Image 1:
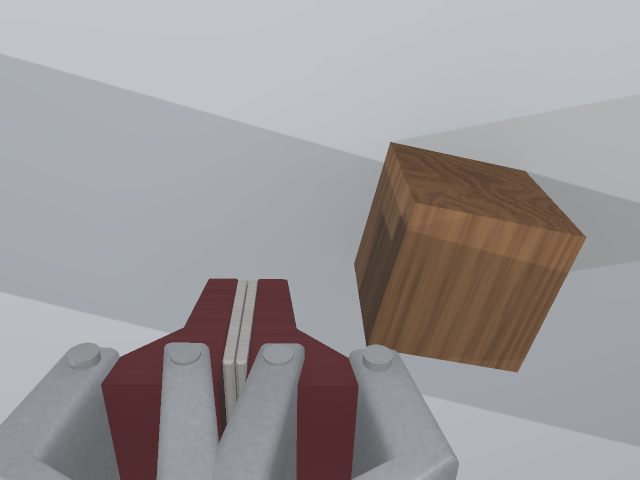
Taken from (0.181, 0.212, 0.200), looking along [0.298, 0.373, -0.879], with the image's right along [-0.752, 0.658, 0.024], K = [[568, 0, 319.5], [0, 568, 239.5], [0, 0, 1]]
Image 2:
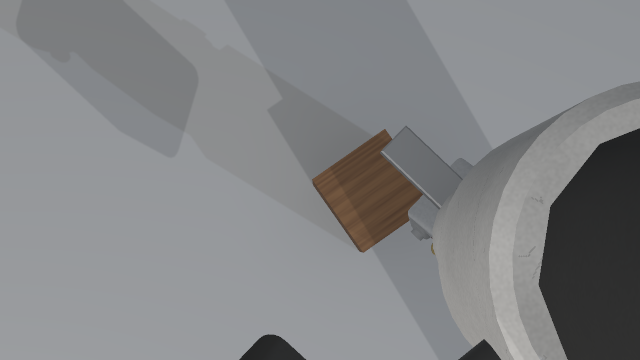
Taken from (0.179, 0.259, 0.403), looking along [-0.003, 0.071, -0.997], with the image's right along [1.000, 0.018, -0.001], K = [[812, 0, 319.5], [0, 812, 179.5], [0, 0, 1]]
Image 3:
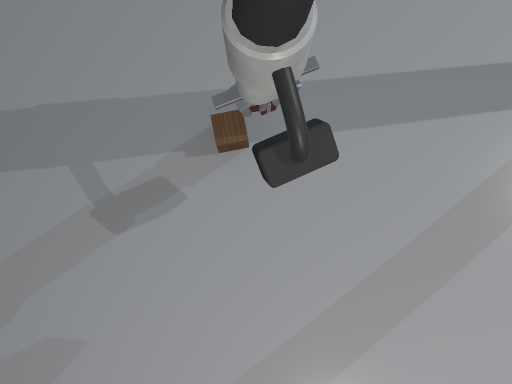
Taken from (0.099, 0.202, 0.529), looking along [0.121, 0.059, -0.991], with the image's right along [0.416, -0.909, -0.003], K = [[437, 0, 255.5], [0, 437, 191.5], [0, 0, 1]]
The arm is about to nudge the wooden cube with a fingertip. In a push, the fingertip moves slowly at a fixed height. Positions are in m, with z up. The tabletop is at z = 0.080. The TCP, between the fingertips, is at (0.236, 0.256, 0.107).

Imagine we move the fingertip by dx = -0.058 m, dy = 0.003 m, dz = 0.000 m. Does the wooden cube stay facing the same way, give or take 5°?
No

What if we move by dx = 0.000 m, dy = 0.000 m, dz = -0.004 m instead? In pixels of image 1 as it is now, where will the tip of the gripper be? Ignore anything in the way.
(252, 312)

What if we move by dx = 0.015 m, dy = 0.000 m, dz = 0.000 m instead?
(197, 362)

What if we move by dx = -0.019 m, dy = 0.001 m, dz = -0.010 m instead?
(320, 245)

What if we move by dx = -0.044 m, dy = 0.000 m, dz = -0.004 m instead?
(420, 181)

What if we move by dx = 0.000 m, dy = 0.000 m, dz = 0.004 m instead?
(247, 335)
